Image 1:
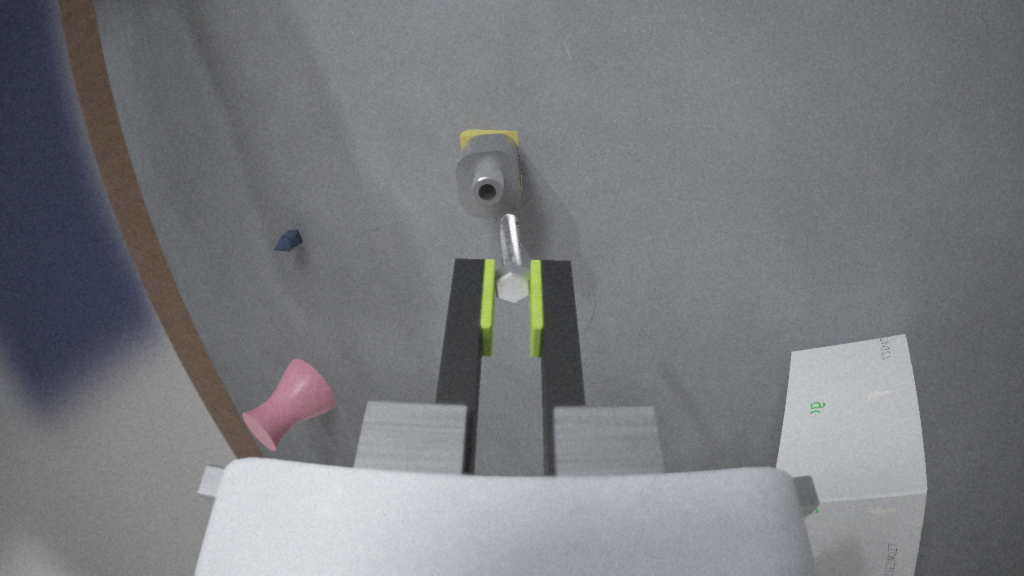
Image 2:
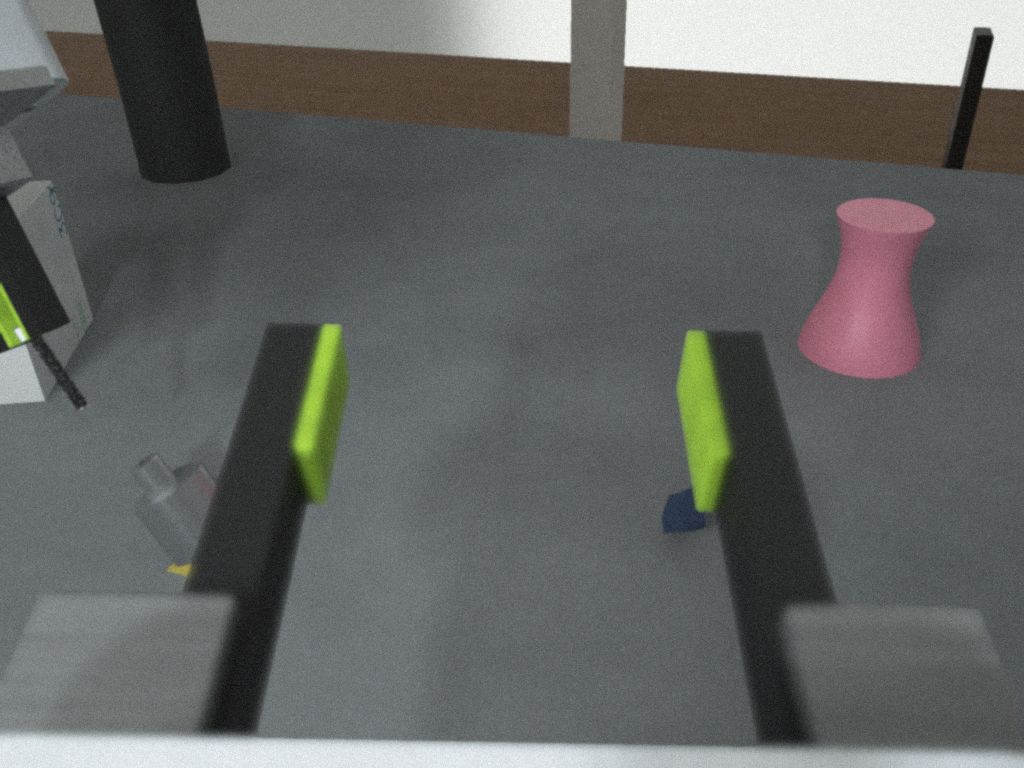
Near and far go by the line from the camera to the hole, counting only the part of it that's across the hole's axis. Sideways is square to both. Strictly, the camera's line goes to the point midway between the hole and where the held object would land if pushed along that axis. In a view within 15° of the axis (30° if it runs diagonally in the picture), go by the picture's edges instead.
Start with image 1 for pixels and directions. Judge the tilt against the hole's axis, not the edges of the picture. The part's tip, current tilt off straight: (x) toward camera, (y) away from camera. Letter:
x

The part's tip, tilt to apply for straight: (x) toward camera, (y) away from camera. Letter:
y

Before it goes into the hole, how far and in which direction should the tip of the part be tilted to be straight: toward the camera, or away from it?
5° away from the camera

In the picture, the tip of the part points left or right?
left

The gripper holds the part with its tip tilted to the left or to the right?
The tip is tilted to the left.

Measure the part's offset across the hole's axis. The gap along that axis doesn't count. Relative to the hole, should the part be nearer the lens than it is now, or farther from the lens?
Farther

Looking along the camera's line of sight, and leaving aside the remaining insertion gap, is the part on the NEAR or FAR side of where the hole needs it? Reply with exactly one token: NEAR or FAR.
NEAR

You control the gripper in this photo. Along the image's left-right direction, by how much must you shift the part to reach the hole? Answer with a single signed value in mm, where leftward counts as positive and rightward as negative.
+7 mm

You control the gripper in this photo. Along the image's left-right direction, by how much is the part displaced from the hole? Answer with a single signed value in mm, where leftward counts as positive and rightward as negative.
-7 mm

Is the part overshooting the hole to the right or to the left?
right
